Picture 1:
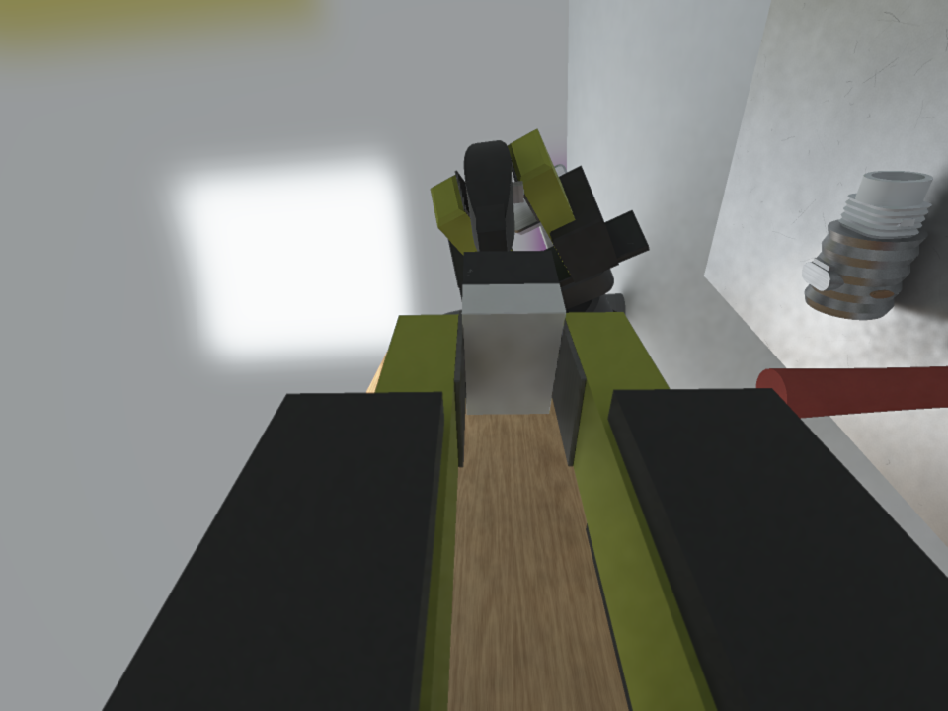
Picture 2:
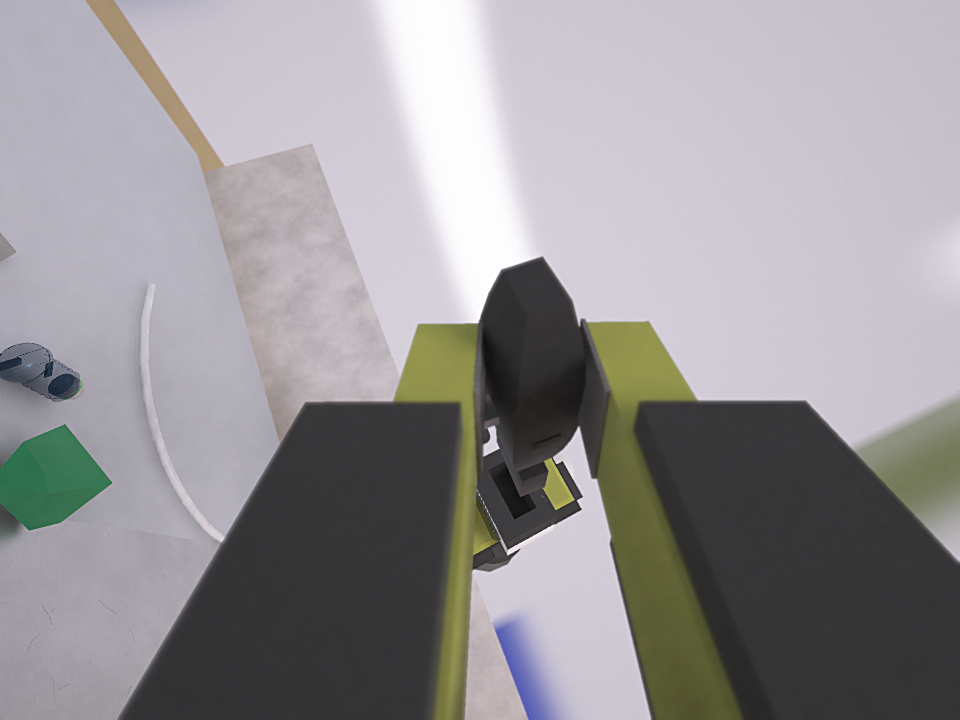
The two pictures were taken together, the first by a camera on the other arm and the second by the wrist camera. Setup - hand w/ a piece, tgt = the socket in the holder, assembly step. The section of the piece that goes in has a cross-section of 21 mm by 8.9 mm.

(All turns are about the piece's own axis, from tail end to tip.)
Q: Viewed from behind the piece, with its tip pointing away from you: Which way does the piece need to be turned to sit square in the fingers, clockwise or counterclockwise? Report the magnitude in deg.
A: Clockwise, 22°
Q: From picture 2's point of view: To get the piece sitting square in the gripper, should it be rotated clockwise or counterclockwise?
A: Clockwise
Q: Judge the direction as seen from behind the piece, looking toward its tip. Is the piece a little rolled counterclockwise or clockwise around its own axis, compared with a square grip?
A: Counterclockwise
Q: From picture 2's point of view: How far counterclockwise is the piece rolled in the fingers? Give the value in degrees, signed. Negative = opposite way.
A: 22
